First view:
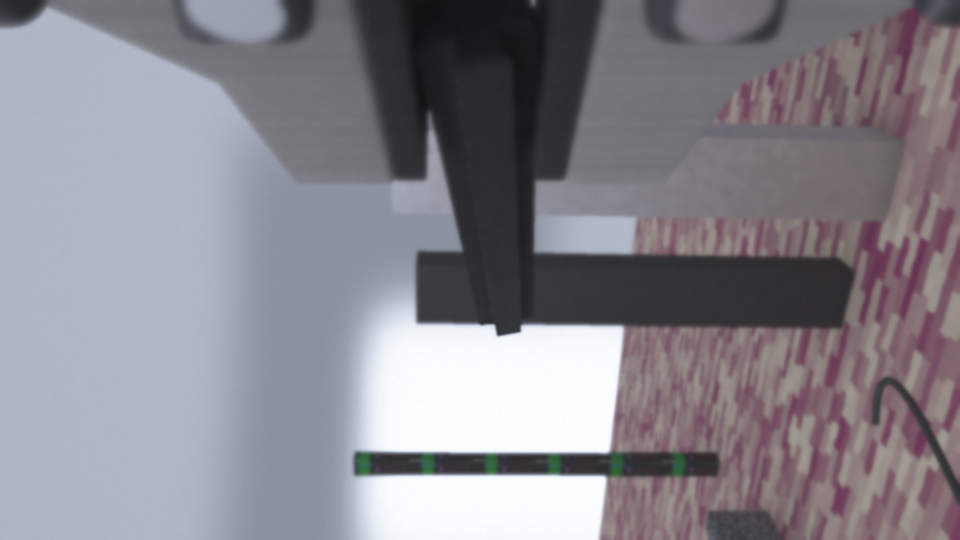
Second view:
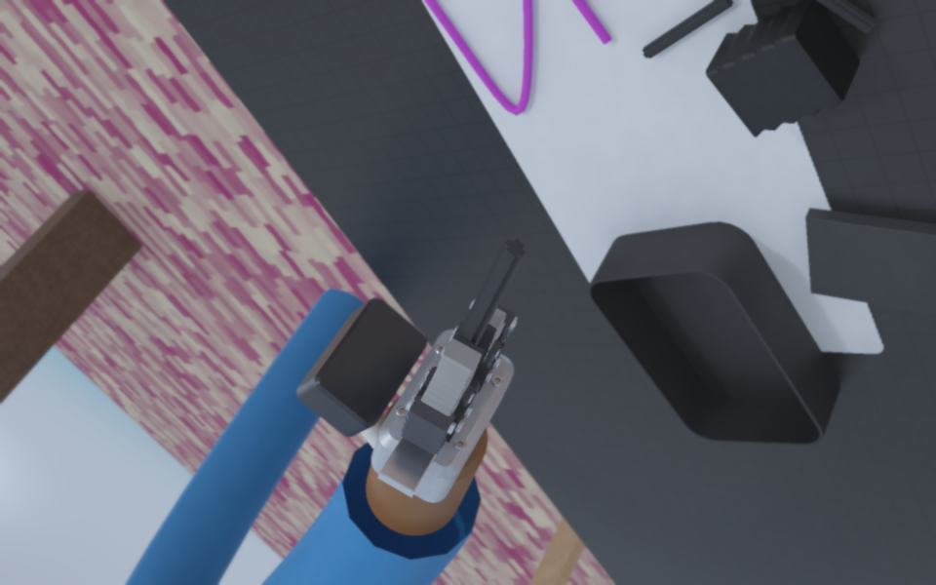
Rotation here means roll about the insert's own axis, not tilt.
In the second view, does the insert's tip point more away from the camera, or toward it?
Toward
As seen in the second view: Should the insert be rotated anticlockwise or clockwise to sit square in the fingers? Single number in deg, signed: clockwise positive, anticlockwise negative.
-10
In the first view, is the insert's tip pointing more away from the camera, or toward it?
Away
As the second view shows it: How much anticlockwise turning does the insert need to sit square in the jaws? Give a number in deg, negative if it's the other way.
10
